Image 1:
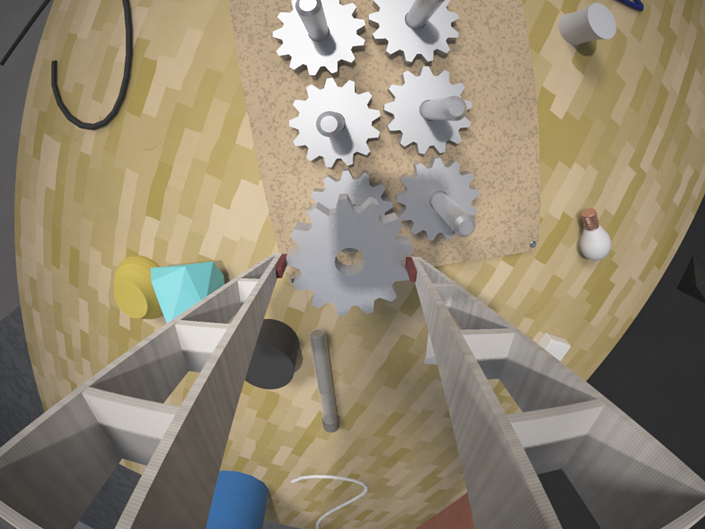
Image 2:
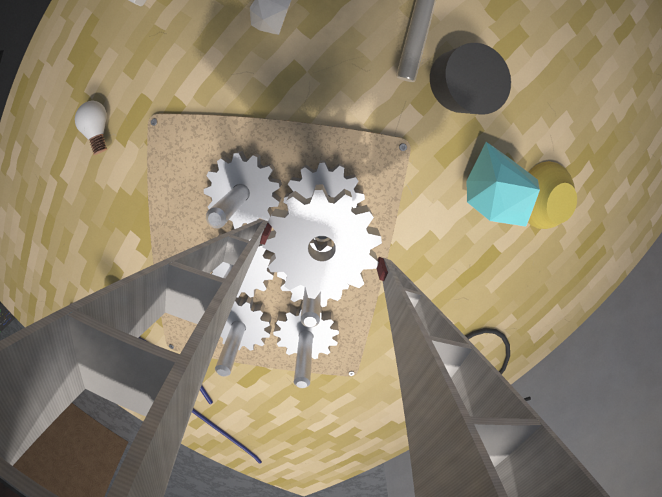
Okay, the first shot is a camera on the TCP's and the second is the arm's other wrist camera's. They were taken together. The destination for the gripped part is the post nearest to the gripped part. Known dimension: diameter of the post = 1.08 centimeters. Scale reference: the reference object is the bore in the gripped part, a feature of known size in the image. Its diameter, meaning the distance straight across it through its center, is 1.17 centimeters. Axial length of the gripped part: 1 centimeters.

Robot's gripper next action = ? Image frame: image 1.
It's lined up and straight, so guide it straight on.
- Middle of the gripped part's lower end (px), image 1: (349,252)
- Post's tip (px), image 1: (350,244)
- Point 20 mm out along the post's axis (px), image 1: (349,263)
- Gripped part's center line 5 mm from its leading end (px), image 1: (349,257)
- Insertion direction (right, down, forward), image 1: [-0.01, -0.41, 0.91]
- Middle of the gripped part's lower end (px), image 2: (322,239)
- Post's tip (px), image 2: (322,232)
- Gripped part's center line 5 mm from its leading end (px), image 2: (322,244)
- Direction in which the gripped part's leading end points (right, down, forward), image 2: [0.00, -0.41, 0.91]
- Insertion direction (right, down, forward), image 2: [-0.01, -0.41, 0.91]
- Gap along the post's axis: 9 mm
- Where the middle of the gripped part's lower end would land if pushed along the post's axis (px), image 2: (322,232)
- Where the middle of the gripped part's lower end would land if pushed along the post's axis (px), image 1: (349,244)

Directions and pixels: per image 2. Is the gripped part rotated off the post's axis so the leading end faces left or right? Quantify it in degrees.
0°
